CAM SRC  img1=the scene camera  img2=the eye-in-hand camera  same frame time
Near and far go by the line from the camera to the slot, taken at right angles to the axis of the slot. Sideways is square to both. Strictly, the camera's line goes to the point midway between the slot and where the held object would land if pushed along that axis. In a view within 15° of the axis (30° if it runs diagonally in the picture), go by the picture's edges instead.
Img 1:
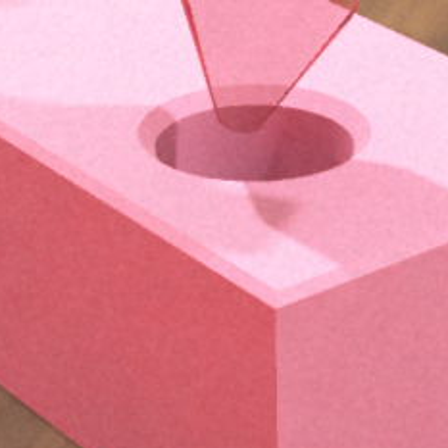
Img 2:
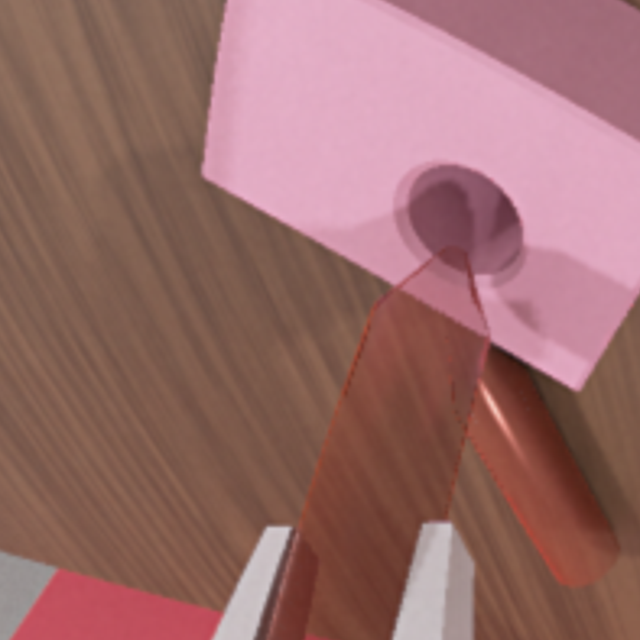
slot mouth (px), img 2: (458, 227)
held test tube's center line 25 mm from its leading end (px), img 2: (420, 359)
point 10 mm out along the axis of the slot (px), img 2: (430, 258)
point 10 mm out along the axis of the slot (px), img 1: (253, 51)

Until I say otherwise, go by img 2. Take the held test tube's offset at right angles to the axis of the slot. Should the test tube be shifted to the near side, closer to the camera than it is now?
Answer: Yes

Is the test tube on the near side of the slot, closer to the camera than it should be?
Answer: No
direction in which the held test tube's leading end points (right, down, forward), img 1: [-0.21, 0.69, 0.69]
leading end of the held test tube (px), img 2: (454, 256)
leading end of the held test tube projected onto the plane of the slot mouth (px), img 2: (462, 246)

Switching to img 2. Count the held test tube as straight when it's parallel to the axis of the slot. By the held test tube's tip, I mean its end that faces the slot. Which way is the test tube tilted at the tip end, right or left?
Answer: Left

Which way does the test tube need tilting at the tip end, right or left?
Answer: Right
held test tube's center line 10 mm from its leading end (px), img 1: (253, 48)
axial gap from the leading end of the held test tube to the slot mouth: 3.2 mm
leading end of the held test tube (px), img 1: (239, 119)
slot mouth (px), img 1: (254, 130)
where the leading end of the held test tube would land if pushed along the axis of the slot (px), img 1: (239, 144)

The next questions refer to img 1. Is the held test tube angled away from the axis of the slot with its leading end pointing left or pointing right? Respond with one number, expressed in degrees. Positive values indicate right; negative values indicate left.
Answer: -10
